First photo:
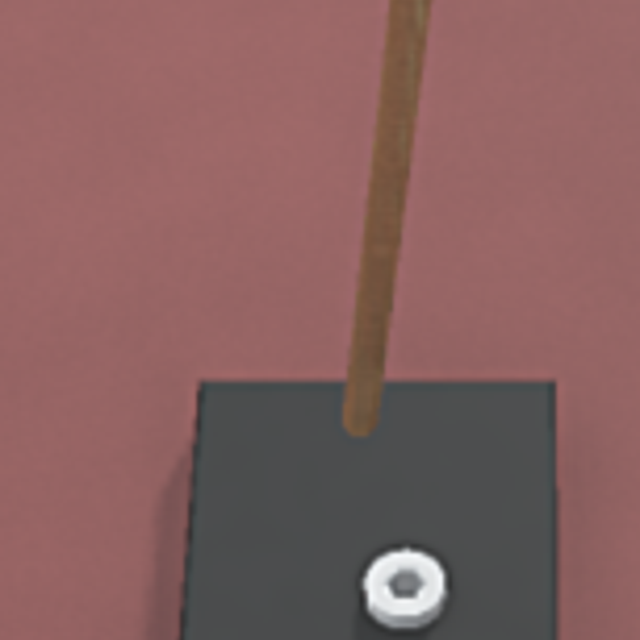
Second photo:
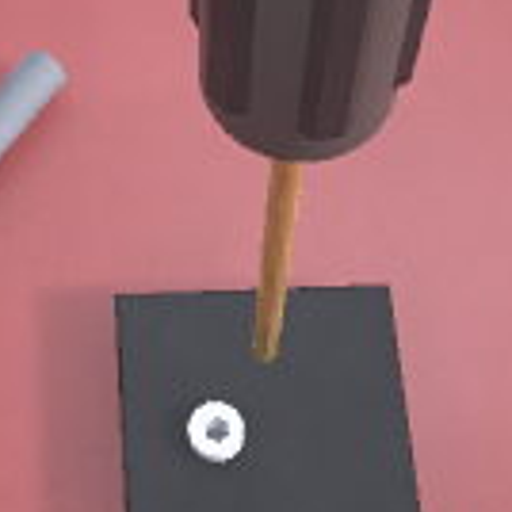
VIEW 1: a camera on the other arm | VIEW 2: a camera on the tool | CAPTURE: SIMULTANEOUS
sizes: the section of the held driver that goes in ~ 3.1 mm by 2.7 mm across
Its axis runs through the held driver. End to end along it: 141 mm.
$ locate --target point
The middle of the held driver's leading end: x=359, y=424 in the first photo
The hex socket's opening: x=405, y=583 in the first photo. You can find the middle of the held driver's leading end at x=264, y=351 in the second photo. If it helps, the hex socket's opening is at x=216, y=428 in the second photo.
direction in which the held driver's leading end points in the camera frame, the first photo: [-0.06, 0.54, 0.84]
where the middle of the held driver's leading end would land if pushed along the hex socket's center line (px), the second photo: x=259, y=399
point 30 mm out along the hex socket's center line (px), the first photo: x=397, y=379
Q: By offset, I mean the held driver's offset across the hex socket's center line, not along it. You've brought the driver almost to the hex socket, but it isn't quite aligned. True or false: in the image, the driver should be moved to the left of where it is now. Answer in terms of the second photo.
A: True
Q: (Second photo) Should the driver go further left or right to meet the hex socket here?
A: left
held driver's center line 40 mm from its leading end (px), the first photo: x=396, y=115
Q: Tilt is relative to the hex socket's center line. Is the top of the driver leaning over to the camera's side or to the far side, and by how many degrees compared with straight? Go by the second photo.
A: To the camera's side, 6 degrees.
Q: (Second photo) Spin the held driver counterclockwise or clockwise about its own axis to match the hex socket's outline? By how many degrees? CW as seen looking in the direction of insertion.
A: Can't tell exactly from this view: somewhere between 13° clockwise and 21° counterclockwise. I'd look again from closer, or from another side.
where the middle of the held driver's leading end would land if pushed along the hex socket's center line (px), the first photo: x=365, y=529
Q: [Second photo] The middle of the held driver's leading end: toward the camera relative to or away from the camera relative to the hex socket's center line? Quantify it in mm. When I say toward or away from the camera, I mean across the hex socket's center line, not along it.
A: away, 4.6 mm
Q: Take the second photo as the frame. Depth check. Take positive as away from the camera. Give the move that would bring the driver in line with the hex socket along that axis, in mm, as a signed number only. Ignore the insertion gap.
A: -4.6
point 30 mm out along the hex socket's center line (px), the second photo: x=221, y=337
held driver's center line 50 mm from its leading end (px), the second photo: x=281, y=211
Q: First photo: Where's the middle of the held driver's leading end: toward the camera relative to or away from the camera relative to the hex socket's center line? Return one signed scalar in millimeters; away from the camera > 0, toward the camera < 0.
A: 6.1
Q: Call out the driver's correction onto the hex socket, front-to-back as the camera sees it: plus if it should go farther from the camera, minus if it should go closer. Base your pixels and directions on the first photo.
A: -6.1 mm
